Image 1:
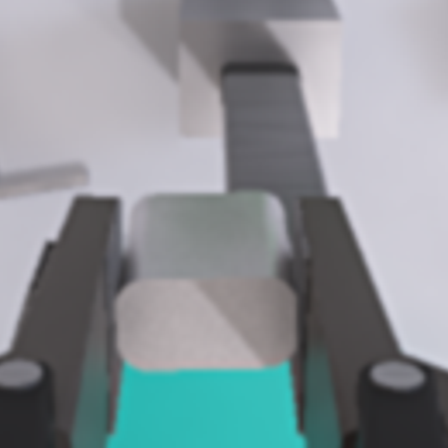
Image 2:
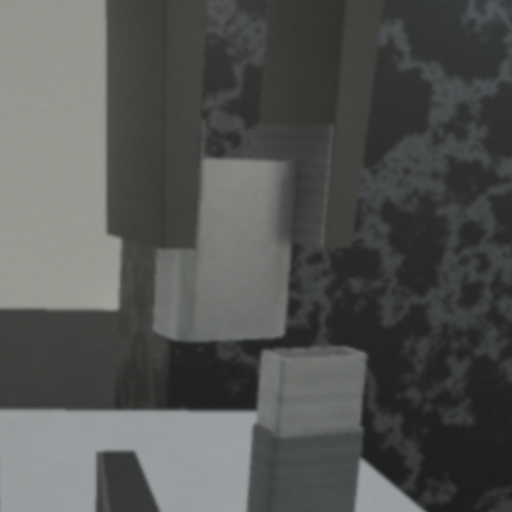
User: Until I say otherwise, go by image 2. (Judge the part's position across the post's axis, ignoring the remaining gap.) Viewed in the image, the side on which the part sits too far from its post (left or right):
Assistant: Left
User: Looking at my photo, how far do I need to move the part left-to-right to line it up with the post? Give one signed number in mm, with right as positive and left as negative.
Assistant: +15.9 mm
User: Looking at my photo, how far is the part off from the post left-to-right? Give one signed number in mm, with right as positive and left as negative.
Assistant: -15.9 mm
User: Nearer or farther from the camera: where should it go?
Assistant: nearer
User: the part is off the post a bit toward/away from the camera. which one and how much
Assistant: away, 3.0 mm
